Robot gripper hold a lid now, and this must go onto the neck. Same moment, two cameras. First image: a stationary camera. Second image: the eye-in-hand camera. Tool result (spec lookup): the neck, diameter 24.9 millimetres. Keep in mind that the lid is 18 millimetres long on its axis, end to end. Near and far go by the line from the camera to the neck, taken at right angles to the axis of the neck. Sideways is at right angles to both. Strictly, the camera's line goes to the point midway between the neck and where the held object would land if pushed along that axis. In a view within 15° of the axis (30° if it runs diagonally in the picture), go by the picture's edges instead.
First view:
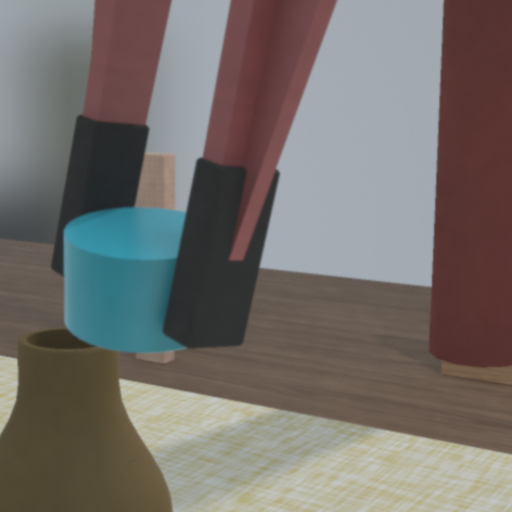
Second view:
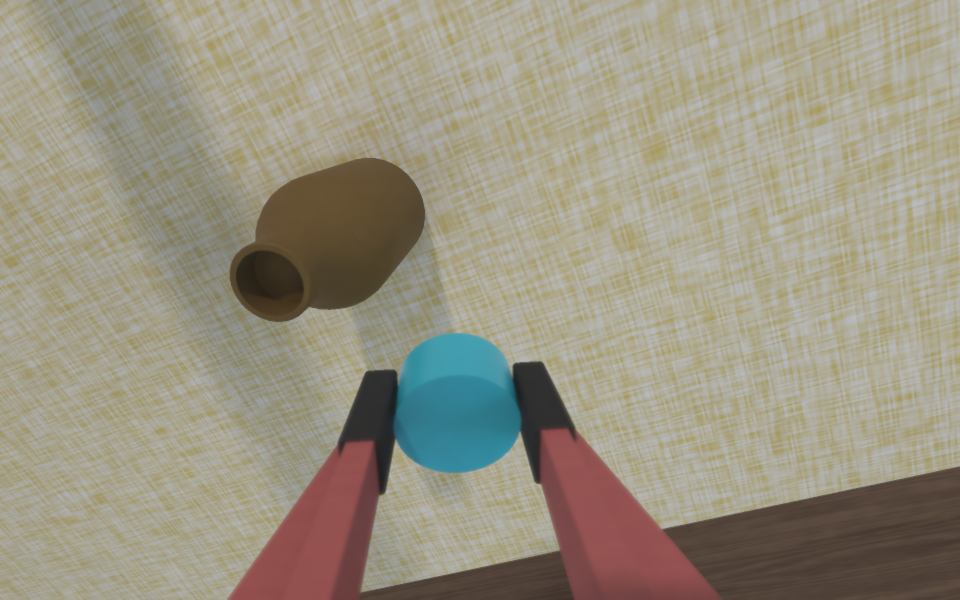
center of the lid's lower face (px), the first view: (141, 320)
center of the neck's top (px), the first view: (68, 338)
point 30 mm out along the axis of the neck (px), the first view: (66, 216)
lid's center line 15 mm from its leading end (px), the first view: (142, 246)
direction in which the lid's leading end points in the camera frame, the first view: [0.01, 0.94, 0.34]
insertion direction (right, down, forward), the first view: [0.01, 0.99, 0.16]
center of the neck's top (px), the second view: (269, 283)
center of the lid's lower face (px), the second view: (455, 379)
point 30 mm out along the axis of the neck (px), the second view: (206, 327)
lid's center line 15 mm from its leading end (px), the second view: (457, 418)
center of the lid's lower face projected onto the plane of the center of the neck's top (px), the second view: (463, 347)
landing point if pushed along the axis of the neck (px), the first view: (141, 411)
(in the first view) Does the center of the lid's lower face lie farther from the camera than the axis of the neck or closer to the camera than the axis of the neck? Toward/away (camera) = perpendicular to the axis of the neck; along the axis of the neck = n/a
closer
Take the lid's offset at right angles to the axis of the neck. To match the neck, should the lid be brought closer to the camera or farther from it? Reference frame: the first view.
Farther
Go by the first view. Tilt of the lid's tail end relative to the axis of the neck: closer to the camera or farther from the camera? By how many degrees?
closer, 11°
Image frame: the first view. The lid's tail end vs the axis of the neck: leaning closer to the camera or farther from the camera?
closer
